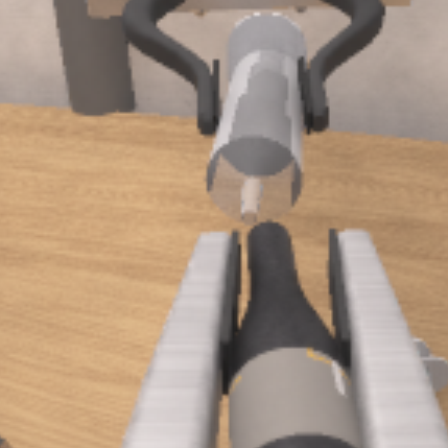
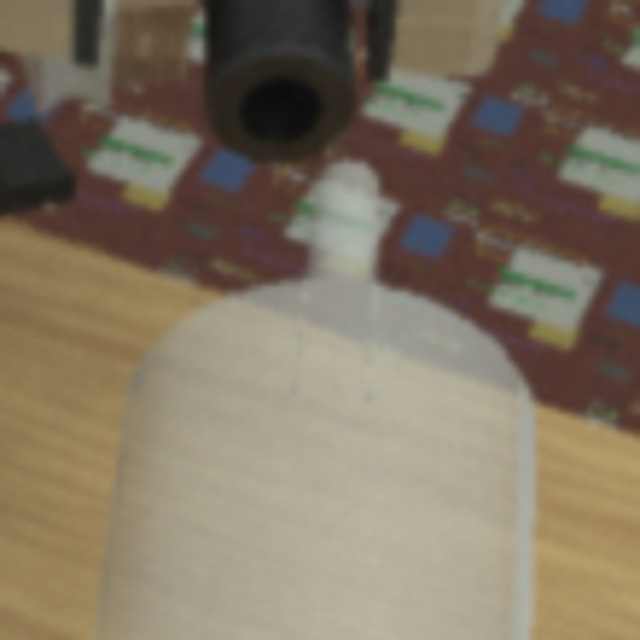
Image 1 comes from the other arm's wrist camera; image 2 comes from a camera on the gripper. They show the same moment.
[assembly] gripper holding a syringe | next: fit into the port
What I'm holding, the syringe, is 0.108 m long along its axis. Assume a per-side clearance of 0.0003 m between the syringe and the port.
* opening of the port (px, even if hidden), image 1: (268, 240)
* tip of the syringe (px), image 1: (248, 218)
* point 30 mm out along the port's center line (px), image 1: (260, 180)
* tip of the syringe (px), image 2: (348, 184)
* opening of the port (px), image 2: (280, 110)
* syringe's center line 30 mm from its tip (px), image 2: (314, 596)
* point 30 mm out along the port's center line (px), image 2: (298, 504)
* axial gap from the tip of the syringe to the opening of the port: 7.6 mm
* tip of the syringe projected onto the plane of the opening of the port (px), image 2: (342, 92)
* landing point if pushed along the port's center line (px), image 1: (250, 235)
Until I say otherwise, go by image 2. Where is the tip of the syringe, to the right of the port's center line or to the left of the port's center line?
right
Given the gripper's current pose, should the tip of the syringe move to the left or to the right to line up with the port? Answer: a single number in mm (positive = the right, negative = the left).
-3.6
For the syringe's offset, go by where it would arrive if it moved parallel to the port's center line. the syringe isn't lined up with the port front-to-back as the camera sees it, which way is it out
forward, toward the camera
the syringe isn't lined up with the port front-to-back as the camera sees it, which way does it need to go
back, away from the camera
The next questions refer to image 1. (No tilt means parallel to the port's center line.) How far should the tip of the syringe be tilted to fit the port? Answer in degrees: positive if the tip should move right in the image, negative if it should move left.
+6°
